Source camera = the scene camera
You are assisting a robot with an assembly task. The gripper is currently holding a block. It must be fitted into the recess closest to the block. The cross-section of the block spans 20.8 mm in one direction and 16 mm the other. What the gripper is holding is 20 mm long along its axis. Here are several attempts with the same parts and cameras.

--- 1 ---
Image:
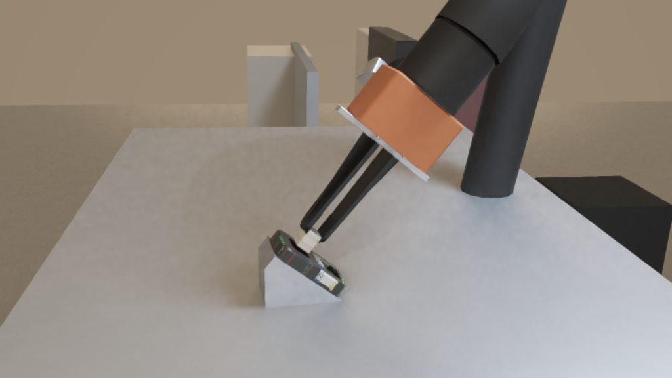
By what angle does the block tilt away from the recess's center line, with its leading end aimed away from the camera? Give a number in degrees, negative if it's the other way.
0.0
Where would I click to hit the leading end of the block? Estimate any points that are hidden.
[300, 245]
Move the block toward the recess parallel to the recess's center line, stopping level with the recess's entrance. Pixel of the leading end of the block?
[299, 247]

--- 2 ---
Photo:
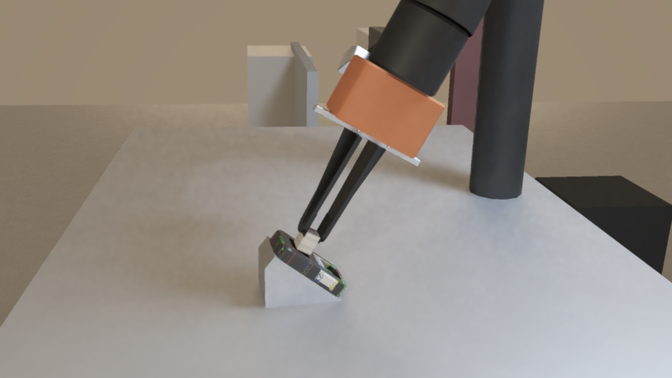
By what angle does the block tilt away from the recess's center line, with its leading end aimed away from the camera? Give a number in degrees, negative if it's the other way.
4.6
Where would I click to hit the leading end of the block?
[302, 248]
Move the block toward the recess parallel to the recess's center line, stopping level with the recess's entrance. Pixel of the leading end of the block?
[301, 249]

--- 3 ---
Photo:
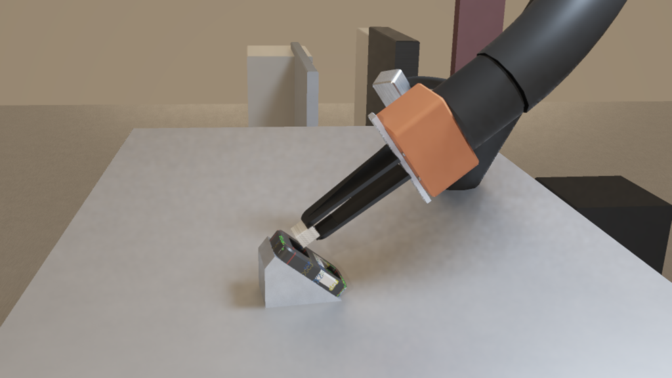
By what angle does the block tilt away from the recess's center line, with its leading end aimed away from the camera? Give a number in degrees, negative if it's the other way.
-6.7
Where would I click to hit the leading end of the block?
[296, 238]
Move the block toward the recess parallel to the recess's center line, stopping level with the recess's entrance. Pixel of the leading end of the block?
[293, 242]

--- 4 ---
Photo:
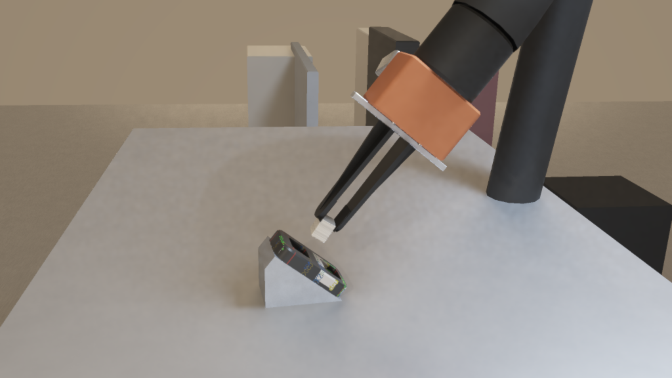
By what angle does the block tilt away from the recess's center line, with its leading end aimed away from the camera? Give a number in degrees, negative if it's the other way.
7.3
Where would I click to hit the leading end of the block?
[317, 235]
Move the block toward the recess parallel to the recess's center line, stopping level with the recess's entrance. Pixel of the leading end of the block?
[303, 252]

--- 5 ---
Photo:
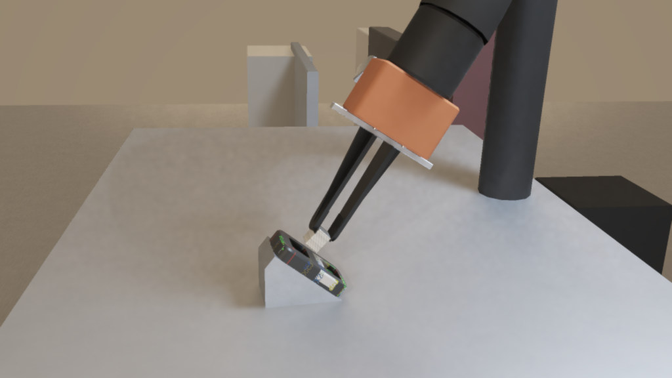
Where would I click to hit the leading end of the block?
[309, 244]
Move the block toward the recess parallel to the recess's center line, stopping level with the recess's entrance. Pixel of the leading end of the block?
[304, 251]

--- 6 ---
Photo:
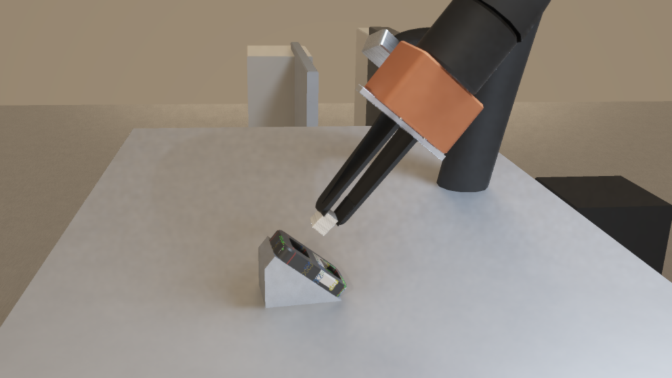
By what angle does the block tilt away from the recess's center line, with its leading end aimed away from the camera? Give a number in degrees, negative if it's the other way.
3.7
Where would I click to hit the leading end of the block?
[316, 227]
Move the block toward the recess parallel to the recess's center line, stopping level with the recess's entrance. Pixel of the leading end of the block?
[298, 249]

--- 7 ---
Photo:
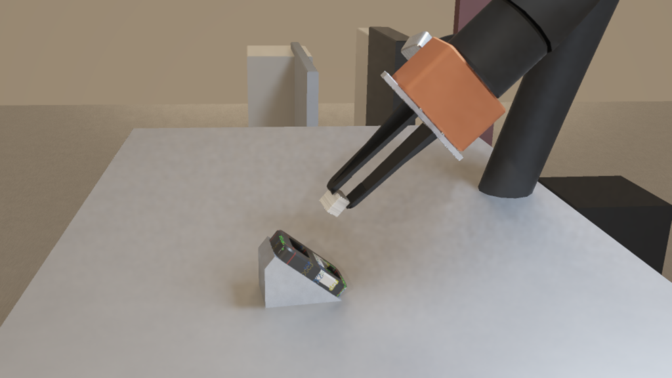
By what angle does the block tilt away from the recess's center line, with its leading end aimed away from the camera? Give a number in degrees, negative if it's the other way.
5.3
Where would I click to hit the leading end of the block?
[328, 208]
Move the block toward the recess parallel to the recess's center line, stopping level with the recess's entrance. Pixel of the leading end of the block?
[298, 245]

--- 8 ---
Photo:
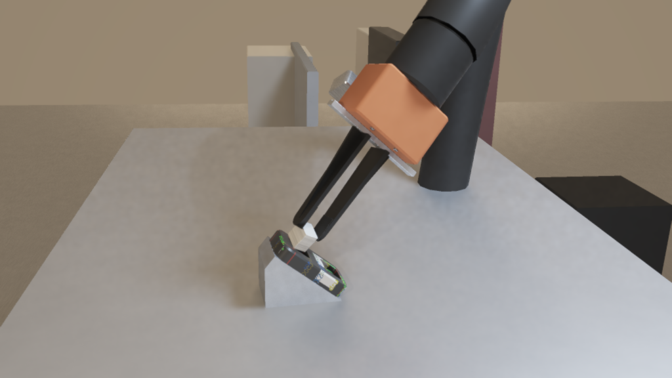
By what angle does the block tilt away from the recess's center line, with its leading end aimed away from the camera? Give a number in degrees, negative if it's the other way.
15.2
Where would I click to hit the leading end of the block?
[296, 242]
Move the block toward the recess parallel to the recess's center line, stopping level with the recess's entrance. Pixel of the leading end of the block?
[294, 245]
